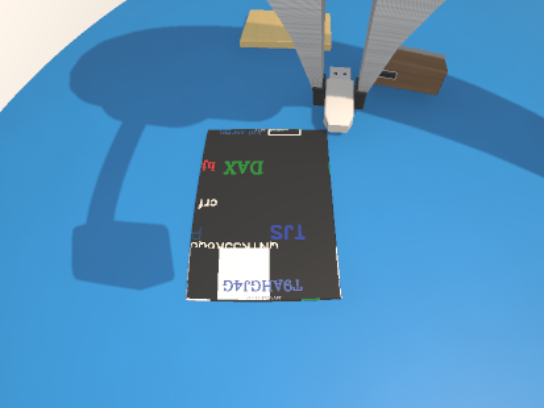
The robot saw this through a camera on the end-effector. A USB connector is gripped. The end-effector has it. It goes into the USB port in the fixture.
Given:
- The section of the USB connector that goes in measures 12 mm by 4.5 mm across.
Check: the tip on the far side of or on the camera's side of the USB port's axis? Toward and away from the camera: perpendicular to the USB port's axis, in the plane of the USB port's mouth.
Camera's side
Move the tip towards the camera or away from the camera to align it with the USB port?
Away
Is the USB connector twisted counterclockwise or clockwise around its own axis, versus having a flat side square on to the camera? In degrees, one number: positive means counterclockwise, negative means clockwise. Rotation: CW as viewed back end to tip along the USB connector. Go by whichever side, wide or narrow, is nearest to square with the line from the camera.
-2.2
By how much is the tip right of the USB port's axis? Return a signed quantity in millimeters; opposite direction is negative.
-26.4
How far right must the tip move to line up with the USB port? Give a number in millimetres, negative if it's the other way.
+26.4
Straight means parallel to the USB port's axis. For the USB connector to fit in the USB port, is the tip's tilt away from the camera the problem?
No
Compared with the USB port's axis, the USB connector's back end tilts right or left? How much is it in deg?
1.7 degrees right
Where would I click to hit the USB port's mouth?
[385, 74]
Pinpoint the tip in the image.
[340, 69]
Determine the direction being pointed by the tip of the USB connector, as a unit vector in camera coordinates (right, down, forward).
[0.01, -0.90, 0.44]
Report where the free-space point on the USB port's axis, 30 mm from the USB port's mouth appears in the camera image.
[387, 109]
